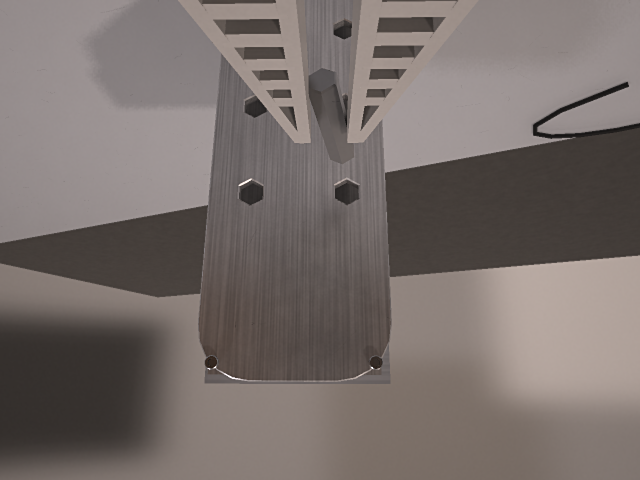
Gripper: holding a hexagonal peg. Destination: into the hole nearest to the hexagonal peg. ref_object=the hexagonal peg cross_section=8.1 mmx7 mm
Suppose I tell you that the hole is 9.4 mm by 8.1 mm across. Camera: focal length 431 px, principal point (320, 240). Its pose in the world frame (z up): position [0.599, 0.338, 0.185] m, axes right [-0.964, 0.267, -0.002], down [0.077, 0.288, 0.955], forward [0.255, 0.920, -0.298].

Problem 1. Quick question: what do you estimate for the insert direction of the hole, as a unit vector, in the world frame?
[0.25, 0.97, 0.00]

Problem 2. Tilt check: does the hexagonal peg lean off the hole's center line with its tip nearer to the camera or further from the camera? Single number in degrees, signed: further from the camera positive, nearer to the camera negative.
-5

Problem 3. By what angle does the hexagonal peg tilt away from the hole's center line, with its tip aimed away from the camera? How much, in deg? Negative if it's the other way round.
-5

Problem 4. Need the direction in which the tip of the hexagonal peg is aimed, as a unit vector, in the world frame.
[0.06, 0.99, 0.10]

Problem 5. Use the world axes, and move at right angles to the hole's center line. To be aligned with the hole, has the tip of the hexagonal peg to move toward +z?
yes

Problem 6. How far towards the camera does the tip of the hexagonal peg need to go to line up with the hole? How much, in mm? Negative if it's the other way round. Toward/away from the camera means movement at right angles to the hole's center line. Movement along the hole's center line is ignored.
+2.1

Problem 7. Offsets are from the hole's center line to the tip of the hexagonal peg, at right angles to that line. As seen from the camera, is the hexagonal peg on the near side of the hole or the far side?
far

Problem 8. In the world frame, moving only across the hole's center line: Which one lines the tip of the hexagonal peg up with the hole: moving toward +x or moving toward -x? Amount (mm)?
-x, 2.1 mm

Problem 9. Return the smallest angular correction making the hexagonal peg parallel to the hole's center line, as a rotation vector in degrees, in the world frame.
[-6, 1, -11]
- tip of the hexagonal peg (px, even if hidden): (342, 153)
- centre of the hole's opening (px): (346, 191)
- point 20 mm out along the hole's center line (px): (349, 163)
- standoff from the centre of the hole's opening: 22.1 mm
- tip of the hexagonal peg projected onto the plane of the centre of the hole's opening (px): (340, 185)
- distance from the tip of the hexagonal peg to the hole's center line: 3.1 mm
